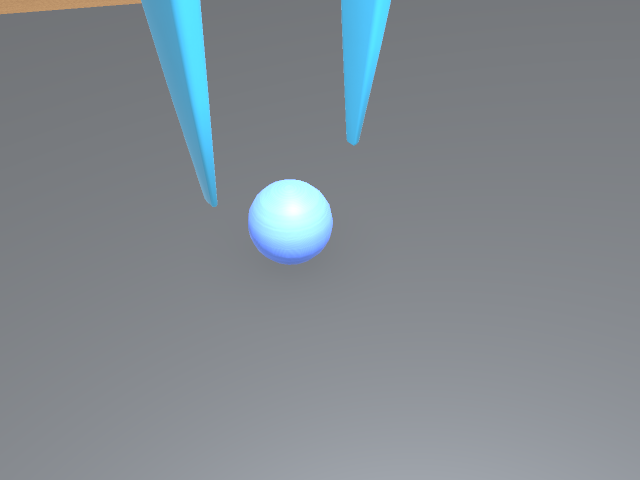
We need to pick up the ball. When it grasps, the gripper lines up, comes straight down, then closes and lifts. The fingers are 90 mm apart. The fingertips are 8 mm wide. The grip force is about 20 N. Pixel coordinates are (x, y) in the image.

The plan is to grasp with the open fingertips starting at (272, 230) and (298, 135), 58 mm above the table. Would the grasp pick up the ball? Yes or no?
No
